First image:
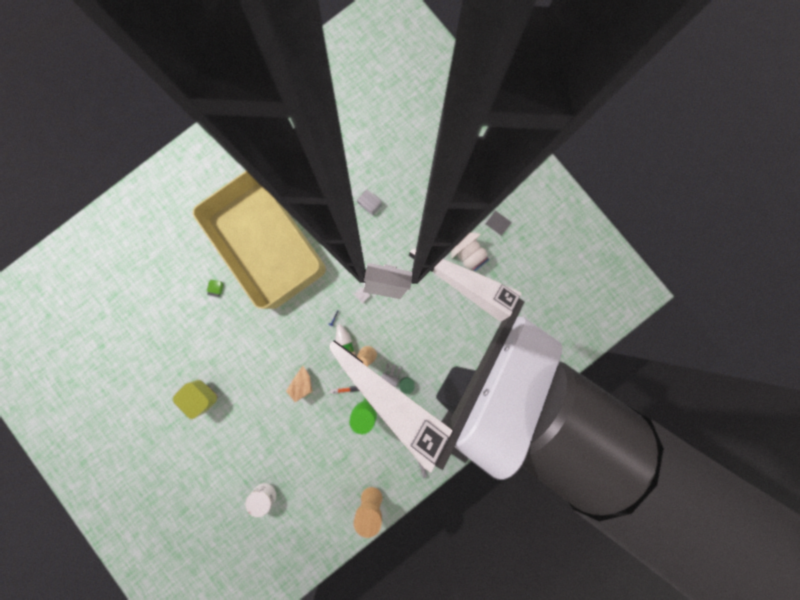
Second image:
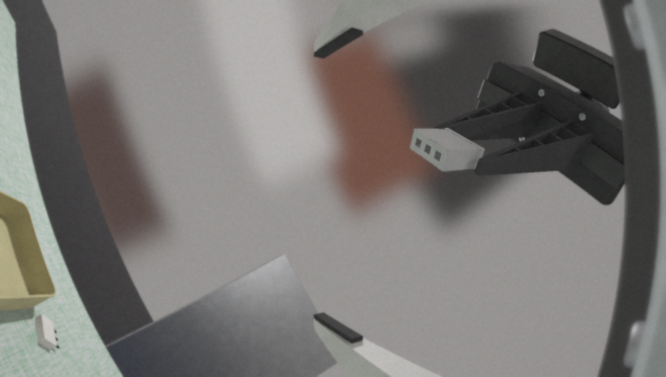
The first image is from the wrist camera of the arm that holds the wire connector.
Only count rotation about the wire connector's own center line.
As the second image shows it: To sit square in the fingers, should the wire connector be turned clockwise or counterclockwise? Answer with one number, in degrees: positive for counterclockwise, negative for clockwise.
-7.2
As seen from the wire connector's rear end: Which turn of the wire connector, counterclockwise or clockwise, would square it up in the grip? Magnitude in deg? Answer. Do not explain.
counterclockwise, 7.2 degrees
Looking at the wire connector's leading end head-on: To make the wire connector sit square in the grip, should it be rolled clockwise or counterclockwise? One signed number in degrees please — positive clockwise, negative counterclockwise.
7.2
